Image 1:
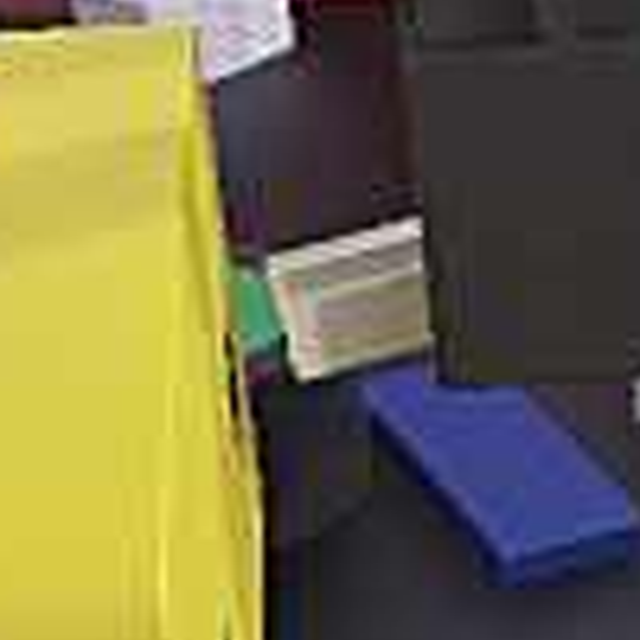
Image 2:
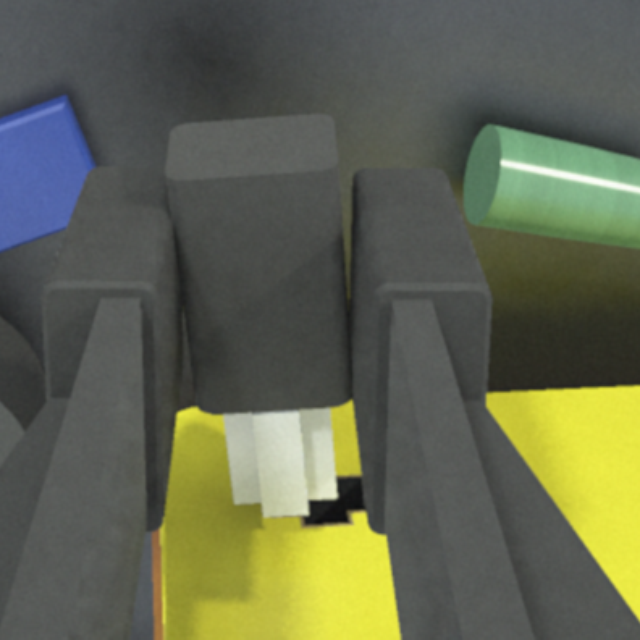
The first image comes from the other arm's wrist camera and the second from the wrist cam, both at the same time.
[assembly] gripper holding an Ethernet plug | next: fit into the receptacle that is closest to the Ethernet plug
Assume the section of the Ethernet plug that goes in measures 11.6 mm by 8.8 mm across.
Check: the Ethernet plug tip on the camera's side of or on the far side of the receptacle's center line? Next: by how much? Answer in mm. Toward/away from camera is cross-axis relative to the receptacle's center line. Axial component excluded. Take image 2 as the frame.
4.5 mm to the camera's side
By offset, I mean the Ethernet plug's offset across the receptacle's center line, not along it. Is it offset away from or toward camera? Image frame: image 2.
Toward
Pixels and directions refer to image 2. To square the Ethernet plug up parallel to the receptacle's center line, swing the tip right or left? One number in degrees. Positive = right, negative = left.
-4.5
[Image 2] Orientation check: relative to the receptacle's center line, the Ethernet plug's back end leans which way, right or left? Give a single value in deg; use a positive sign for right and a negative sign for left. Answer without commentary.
-4.5
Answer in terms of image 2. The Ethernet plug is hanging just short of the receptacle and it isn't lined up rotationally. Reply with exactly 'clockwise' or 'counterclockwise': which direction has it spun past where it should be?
clockwise
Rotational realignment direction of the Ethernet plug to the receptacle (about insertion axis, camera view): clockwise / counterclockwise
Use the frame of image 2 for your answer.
counterclockwise
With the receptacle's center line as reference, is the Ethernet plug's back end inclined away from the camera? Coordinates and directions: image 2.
no
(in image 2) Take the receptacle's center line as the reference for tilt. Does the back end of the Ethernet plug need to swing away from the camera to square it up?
Yes
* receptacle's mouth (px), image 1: (233, 392)
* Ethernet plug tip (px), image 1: (282, 325)
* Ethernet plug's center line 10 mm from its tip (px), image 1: (390, 295)
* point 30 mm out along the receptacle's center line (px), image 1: (568, 366)
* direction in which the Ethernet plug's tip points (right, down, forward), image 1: [-0.95, 0.29, -0.12]
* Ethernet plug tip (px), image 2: (285, 481)
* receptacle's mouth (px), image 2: (320, 495)
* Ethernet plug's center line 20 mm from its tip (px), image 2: (271, 341)
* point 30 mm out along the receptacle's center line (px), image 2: (324, 264)
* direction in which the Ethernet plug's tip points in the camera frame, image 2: [0.09, 0.90, 0.43]
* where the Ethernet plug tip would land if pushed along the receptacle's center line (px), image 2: (284, 517)
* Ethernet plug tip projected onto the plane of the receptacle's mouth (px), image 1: (228, 329)
